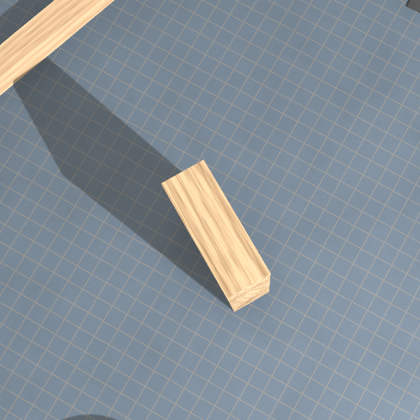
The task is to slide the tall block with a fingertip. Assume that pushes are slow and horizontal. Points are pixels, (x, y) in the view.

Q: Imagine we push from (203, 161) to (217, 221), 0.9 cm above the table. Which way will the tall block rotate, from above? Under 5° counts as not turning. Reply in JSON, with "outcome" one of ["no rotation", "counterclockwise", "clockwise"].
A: {"outcome": "no rotation"}
